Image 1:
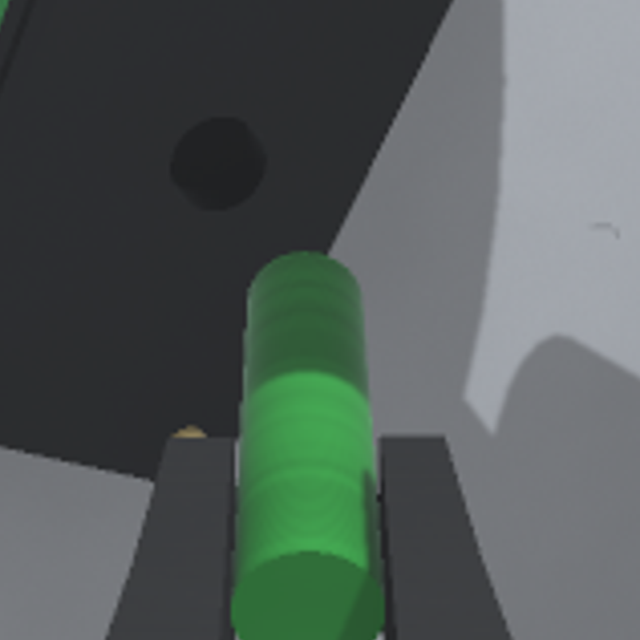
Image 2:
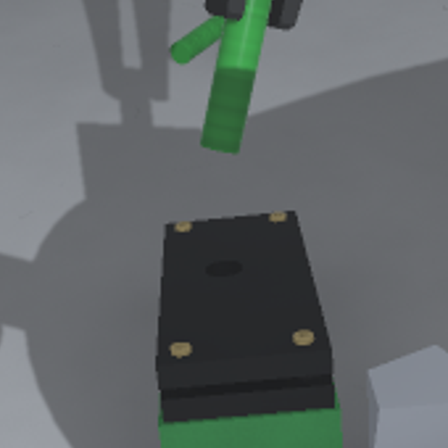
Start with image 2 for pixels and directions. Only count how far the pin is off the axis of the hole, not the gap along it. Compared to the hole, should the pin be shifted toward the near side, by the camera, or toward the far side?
Toward the near side, 0.7 mm.
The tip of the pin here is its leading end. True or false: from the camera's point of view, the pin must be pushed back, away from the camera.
False
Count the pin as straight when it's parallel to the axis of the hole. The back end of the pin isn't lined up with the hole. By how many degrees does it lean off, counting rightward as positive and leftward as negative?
+17°
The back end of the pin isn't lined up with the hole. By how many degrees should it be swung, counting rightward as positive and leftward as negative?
-17°
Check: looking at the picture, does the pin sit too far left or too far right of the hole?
Too far right
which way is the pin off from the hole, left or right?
right
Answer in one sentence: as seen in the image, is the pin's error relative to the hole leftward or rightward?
Its error is rightward.
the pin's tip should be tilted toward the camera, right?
no
